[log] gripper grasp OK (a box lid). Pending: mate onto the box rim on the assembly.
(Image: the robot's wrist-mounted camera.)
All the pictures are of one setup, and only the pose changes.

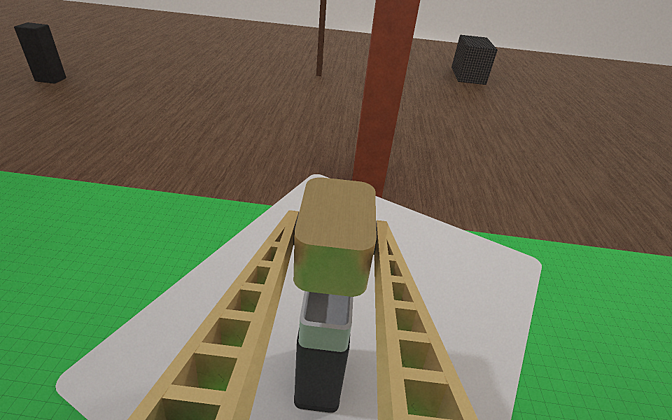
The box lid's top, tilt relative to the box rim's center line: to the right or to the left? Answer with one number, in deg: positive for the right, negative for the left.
0
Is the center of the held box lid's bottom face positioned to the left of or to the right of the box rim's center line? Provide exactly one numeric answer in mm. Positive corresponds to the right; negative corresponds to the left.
0
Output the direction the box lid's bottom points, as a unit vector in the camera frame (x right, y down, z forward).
[-0.07, 0.79, 0.61]

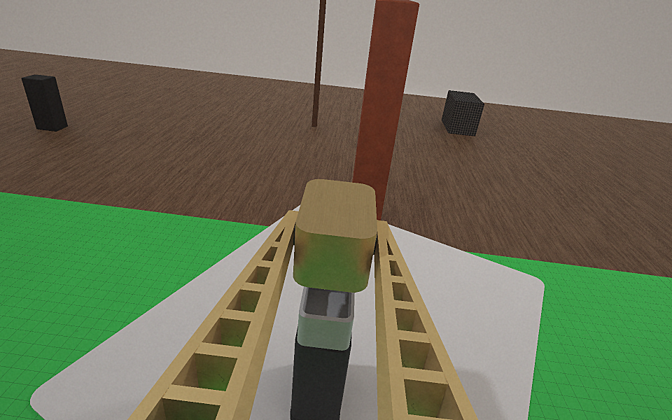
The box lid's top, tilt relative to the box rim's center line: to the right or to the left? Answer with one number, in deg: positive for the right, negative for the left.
0
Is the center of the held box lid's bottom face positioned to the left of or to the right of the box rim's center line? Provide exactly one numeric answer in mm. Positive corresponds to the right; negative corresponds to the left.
0
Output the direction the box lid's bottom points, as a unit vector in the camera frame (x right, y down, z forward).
[-0.09, 0.86, 0.50]

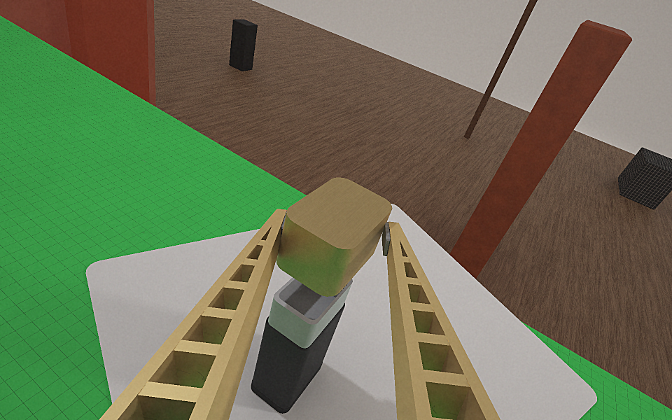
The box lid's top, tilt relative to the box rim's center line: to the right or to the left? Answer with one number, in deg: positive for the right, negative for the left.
0
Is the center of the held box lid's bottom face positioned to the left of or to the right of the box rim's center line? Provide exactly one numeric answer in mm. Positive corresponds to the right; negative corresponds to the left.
1
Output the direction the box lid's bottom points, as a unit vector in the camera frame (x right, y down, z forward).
[-0.23, 0.79, 0.57]

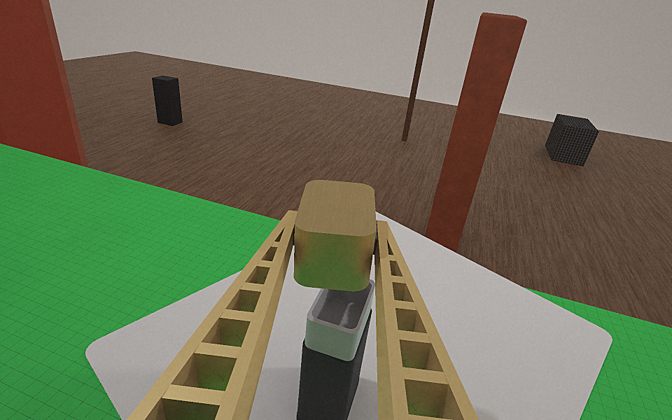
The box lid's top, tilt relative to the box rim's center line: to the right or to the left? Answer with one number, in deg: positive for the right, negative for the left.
-2
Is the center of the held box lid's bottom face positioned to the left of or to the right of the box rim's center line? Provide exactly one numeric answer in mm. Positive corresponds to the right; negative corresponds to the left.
-7
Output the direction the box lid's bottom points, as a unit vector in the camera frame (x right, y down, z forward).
[-0.06, 0.87, 0.48]

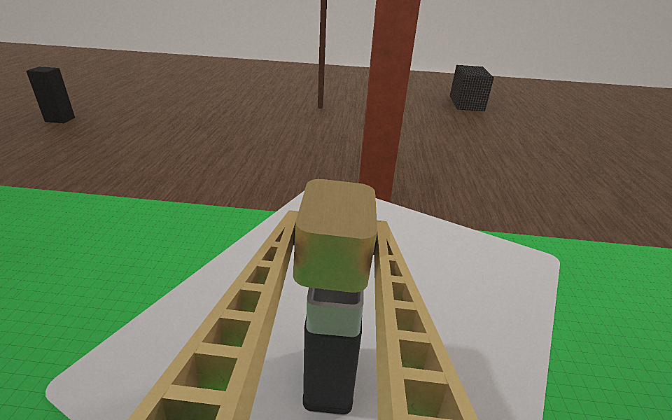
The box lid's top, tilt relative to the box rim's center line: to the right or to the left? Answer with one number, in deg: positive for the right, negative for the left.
2
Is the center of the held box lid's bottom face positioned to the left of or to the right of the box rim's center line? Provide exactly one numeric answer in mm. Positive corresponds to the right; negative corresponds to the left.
-2
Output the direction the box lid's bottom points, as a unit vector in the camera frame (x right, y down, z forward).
[-0.09, 0.86, 0.50]

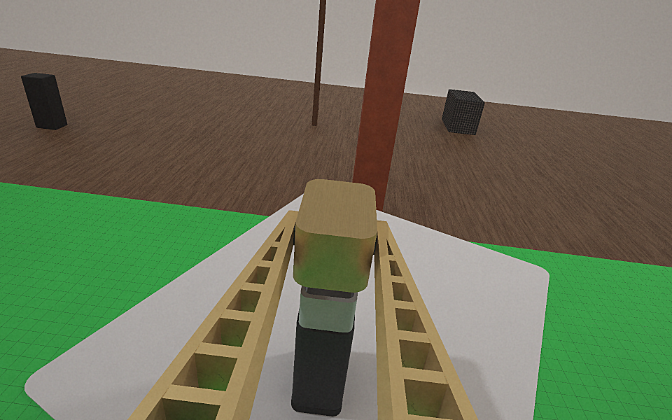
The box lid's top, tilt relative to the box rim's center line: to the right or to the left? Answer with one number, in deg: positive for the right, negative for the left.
0
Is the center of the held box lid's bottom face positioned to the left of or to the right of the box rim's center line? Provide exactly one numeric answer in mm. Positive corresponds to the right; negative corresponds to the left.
0
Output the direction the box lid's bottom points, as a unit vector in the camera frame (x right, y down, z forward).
[-0.09, 0.86, 0.50]

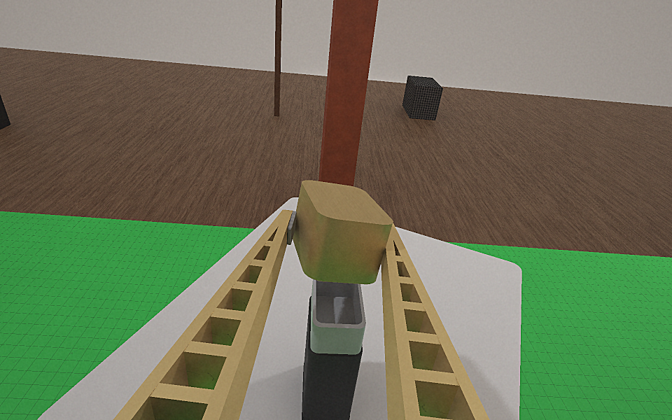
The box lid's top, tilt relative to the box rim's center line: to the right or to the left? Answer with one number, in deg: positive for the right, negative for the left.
6
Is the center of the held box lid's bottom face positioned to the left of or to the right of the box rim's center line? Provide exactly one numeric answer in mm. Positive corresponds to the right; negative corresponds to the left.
-5
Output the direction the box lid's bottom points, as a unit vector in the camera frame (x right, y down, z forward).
[-0.21, 0.92, 0.33]

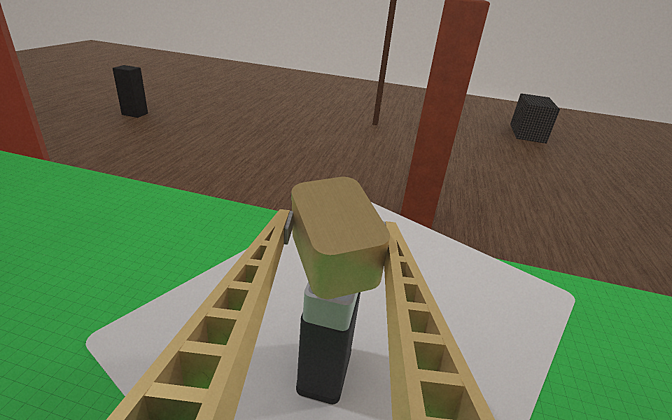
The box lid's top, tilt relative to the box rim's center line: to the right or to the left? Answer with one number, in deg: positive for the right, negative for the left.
-1
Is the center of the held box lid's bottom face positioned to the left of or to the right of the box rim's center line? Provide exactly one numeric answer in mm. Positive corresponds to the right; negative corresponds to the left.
-2
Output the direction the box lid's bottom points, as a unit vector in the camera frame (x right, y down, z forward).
[-0.05, 0.77, 0.64]
